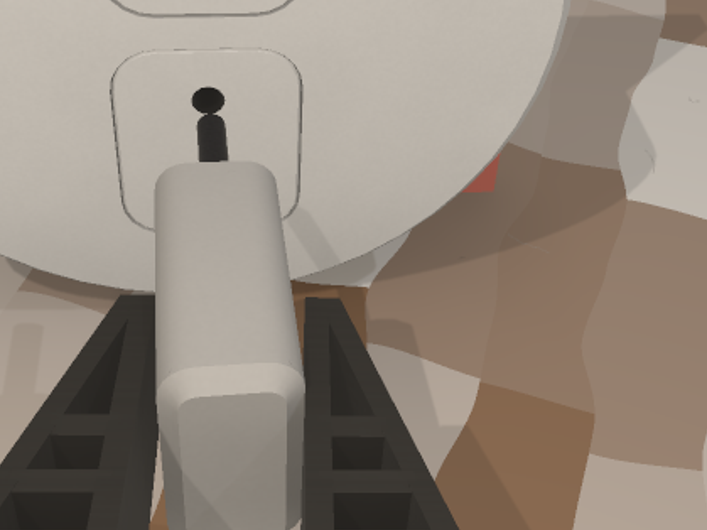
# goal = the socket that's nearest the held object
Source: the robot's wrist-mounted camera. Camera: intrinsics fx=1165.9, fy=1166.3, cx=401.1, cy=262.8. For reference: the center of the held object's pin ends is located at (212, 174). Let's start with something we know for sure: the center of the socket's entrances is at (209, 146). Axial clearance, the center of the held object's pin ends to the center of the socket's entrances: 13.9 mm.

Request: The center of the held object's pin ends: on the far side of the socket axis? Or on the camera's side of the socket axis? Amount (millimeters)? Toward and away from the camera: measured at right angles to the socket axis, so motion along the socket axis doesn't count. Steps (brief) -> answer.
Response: Tip at (212, 174), socket at (209, 146)
Gap along the axis ≈ 13.9 mm
Pushed straight in, it lands at (209, 122)
Its miss has a component of 23.8 px towards the camera
Scale that way ≈ 4.75 px/mm
Offset = 23.8 / 4.75 = 5.0 mm
=> camera's side, 5.0 mm
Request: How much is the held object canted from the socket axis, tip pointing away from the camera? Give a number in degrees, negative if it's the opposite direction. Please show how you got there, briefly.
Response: Tip at (212, 174)
50 mm back along its center line: (229, 400)
If it were straight, that would be at (230, 415)
The difference has a component of 14.8 px towards the camera
At about 5.04 px/mm, that's 14.8 / 5.04 = 2.9 mm
Its tail end leans asin(2.9 / 50) = 3° that way, so its tip points away from the camera
=> +3
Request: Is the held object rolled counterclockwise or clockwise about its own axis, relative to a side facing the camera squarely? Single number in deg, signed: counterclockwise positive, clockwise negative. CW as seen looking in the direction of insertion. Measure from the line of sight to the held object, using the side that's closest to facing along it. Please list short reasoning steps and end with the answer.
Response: Across its tip, its midline runs from (199, 174) to (226, 173)
Square to the camera, that would run from (199, 175) to (226, 173)
So it's rolled about 2° clockwise
=> -2
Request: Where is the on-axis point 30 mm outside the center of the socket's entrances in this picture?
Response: (218, 265)
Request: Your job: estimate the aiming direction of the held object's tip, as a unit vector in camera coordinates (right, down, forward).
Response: [-0.16, -0.64, 0.75]
